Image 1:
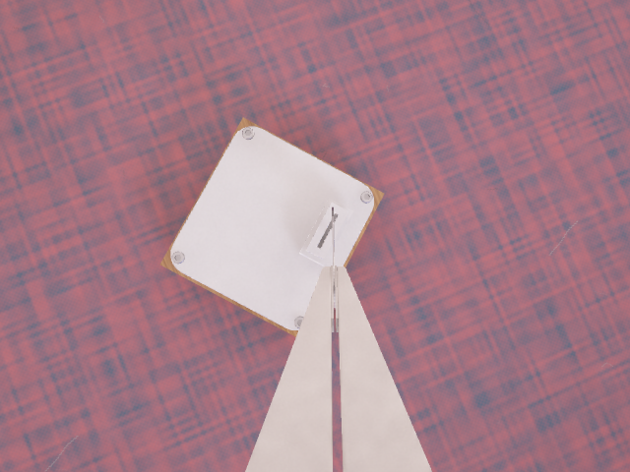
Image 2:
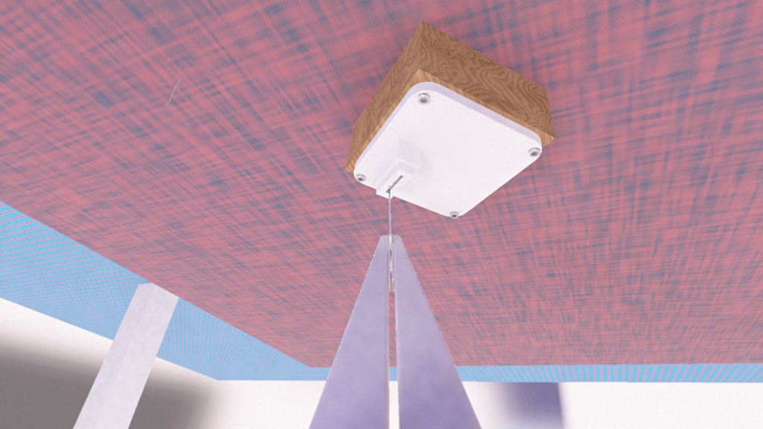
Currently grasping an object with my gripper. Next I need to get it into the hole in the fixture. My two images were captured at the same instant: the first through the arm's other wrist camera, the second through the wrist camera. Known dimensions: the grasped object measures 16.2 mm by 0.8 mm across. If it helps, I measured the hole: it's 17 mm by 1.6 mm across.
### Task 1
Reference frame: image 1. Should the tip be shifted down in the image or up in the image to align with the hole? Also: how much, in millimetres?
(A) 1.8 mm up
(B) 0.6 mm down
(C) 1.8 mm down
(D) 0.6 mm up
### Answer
C
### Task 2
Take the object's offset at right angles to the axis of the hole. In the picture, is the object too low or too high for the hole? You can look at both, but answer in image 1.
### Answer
It's too high in the picture.
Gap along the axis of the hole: 8.6 mm
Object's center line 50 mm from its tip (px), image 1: [334, 286]
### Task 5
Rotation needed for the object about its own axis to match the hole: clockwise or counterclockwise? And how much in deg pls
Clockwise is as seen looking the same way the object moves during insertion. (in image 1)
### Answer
Clockwise, 31 degrees
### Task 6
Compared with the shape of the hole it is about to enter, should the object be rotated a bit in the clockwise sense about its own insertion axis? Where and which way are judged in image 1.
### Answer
Yes
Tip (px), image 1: [333, 224]
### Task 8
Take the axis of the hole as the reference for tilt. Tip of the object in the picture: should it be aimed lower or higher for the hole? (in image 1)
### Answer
lower
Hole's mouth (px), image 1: [327, 230]
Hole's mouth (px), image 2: [394, 184]
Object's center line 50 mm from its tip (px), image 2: [390, 252]
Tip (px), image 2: [389, 200]
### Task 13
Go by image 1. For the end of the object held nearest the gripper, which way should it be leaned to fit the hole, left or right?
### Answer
right
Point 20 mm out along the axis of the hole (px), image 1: [332, 226]
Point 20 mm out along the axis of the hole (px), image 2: [390, 217]
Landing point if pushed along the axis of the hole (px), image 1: [331, 226]
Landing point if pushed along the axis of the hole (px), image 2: [391, 186]
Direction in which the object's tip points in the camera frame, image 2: [0.02, -0.43, 0.90]
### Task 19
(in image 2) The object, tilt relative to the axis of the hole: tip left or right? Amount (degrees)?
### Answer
Left, 3 degrees
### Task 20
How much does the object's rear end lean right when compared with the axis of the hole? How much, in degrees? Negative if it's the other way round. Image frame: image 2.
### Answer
3
